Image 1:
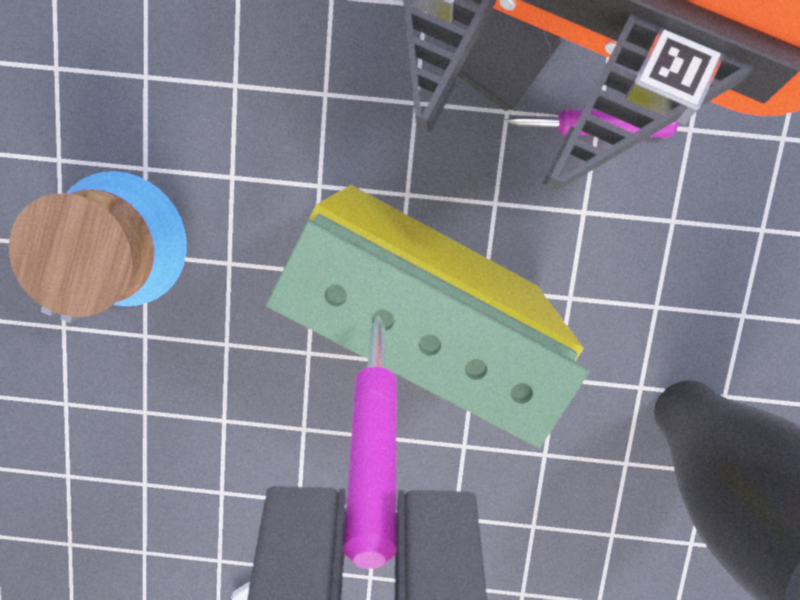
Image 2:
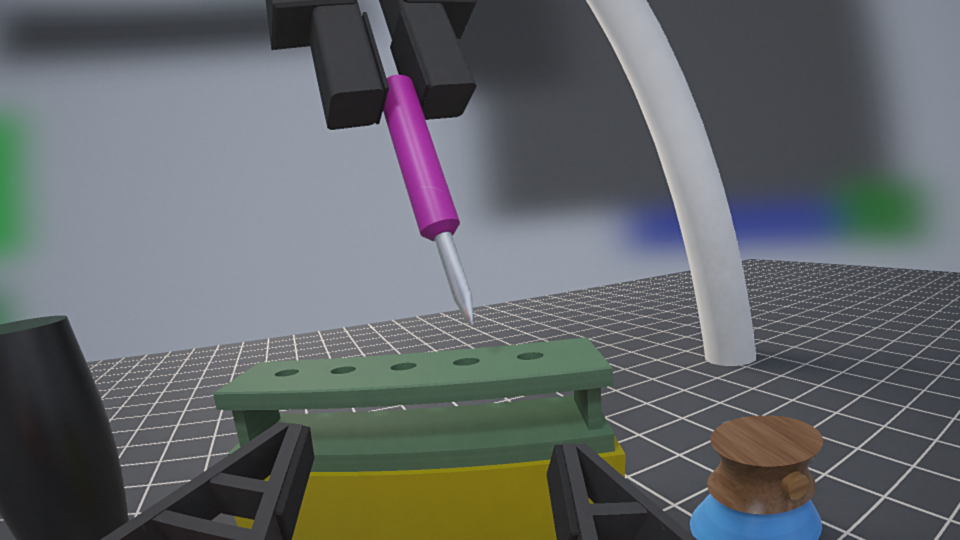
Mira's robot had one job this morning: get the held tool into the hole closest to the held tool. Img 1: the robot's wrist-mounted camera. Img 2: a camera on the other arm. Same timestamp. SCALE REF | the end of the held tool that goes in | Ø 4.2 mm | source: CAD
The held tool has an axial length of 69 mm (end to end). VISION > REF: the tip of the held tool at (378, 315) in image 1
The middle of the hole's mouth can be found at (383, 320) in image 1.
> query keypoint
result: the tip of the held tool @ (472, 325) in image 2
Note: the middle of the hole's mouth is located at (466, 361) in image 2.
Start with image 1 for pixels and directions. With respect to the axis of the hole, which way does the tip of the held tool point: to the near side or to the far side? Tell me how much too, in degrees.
near side, 23 deg

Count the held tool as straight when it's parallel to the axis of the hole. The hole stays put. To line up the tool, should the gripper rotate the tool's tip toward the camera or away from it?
Rotate the tip 23° away from the camera.

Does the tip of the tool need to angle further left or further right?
Further right

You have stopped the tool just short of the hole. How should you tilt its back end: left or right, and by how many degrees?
Left, 9°

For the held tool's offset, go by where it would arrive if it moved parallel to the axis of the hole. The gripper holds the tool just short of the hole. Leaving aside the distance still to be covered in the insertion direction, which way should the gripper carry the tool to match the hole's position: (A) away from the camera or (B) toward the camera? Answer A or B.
A

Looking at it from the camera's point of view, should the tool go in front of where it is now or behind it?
behind
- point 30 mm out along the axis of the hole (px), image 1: (374, 354)
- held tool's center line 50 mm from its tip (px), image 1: (372, 474)
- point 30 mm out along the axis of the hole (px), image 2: (453, 231)
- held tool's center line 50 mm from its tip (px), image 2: (410, 136)
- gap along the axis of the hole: 9 mm
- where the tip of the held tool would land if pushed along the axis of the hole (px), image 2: (475, 364)
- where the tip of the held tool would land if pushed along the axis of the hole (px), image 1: (380, 307)
